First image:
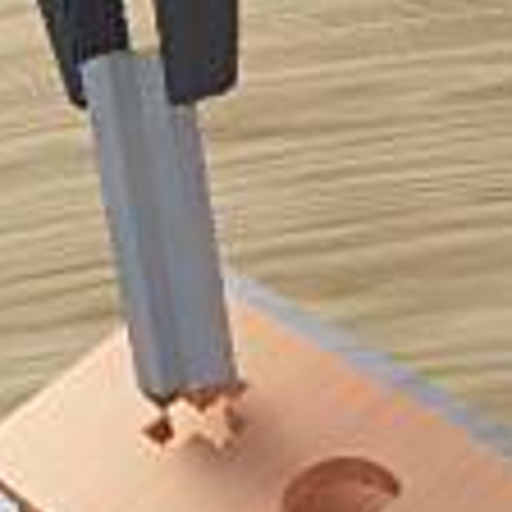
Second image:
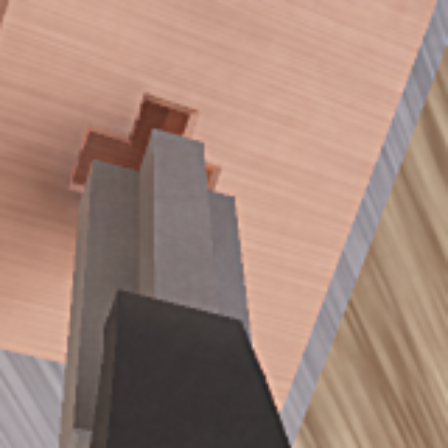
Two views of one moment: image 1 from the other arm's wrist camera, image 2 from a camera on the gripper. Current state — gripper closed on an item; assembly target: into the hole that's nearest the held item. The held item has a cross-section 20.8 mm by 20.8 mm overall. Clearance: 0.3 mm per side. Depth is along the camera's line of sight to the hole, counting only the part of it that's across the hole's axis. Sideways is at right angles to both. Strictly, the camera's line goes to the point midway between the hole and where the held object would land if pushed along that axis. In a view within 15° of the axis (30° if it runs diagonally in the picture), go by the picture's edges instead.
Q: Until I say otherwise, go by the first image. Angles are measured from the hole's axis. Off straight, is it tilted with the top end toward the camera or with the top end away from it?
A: Top away
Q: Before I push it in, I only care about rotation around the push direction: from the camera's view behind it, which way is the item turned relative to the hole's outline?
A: Counterclockwise
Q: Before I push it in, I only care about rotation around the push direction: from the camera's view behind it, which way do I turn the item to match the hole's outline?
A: Clockwise
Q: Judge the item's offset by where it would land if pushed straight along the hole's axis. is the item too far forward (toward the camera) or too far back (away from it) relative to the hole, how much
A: too far back, 2 mm
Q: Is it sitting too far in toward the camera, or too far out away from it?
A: Too far out away from it
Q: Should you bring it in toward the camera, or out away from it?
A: In toward the camera
